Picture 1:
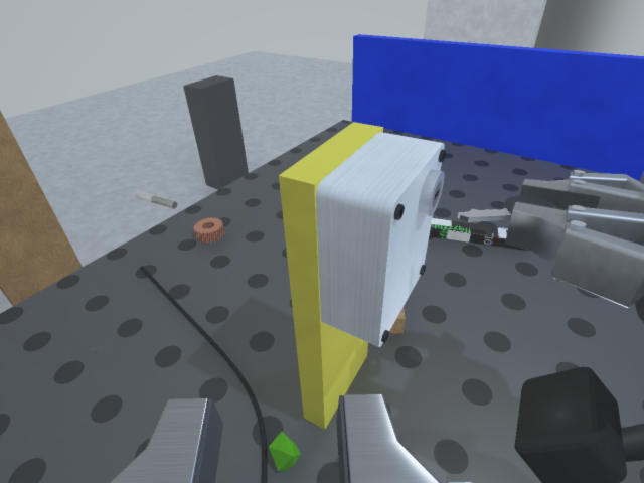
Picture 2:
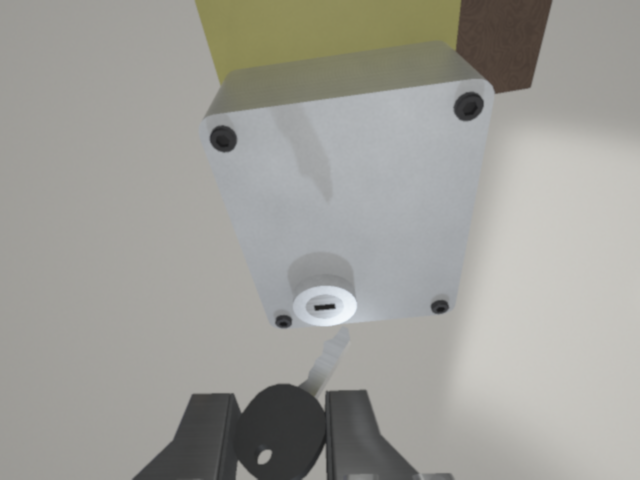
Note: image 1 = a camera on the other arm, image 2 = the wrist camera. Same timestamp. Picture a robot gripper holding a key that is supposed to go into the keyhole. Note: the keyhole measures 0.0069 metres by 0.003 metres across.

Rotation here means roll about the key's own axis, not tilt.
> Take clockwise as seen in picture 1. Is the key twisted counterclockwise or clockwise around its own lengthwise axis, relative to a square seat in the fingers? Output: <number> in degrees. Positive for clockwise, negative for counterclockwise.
+11.5

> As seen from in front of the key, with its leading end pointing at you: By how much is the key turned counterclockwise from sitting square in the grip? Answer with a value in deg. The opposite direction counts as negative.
-11.5

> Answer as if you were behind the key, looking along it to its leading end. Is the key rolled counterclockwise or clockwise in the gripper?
counterclockwise
